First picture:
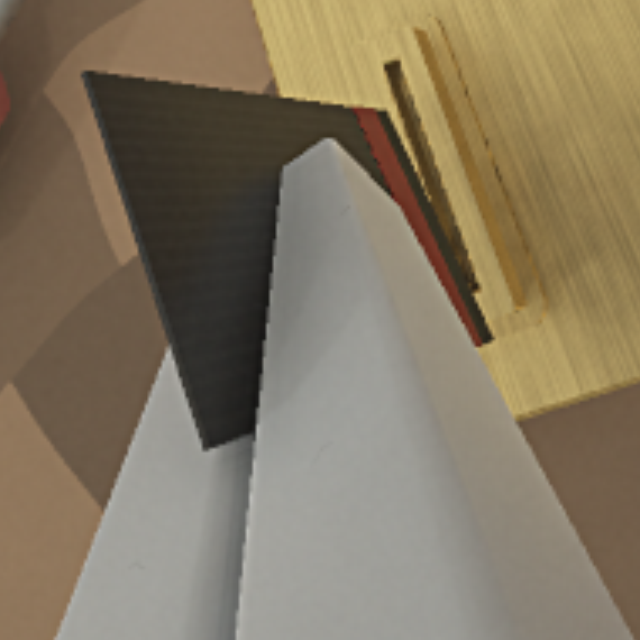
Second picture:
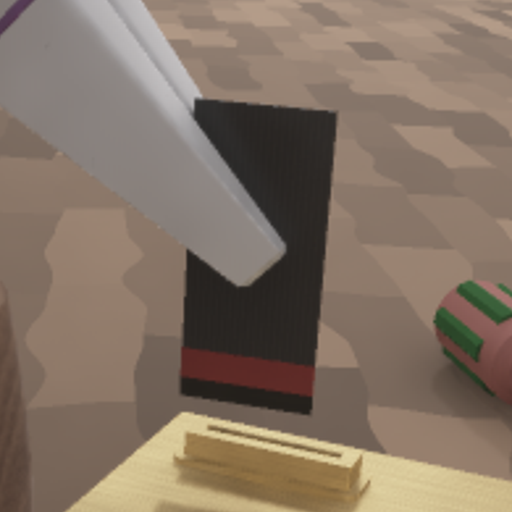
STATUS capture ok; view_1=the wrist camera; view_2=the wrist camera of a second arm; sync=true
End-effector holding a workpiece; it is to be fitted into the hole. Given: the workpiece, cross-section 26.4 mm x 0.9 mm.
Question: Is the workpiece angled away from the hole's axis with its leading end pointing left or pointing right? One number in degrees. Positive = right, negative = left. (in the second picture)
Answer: 0

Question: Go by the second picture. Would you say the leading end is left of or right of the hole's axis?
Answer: Left

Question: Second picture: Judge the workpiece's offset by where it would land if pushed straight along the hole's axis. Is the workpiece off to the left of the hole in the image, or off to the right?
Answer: It's off to the left.

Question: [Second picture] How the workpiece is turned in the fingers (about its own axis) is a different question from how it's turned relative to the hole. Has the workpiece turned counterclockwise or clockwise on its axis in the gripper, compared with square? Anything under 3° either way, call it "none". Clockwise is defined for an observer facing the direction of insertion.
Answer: Clockwise

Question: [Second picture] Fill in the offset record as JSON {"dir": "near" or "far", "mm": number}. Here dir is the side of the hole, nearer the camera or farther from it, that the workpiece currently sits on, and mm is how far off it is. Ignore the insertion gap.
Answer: {"dir": "far", "mm": 1}

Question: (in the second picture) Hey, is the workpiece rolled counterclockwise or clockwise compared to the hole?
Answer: Counterclockwise
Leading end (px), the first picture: (435, 221)
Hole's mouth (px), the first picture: (428, 171)
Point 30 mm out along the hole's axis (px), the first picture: (319, 169)
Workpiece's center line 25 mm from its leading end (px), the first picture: (341, 228)
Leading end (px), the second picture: (244, 404)
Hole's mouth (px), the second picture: (273, 440)
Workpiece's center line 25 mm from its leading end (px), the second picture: (253, 281)
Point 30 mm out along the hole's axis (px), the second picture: (284, 295)
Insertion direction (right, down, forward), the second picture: [-0.04, 0.94, 0.35]
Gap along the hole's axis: 7 mm
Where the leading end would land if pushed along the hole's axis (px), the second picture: (242, 437)
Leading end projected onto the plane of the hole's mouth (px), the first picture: (455, 219)

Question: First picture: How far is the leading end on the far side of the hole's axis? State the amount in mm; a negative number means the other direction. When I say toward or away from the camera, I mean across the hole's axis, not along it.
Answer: -3

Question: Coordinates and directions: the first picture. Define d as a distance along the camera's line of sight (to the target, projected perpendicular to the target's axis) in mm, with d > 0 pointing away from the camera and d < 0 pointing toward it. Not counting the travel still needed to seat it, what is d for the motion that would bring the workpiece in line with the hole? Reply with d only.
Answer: 3
